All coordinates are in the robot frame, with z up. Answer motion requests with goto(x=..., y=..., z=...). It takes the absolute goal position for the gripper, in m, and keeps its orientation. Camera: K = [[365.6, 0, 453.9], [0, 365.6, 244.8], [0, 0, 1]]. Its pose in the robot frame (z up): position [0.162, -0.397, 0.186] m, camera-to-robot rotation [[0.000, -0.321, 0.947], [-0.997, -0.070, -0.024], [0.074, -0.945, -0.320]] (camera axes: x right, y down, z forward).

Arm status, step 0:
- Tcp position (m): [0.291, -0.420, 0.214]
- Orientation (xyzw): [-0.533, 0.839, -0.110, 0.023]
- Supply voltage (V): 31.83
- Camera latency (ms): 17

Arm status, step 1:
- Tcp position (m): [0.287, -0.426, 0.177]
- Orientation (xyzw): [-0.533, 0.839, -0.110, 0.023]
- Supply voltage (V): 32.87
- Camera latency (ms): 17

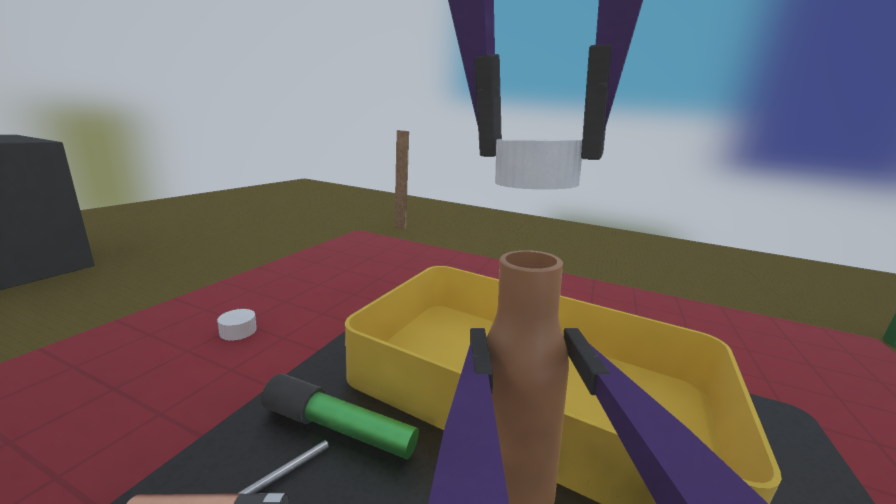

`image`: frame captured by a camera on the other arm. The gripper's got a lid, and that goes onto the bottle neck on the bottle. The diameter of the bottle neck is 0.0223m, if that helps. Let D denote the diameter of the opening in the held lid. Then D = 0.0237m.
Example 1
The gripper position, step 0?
[0.291, -0.420, 0.214]
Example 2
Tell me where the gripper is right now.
[0.287, -0.426, 0.177]
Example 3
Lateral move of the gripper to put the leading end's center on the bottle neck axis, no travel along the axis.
goto(x=0.287, y=-0.426, z=0.177)
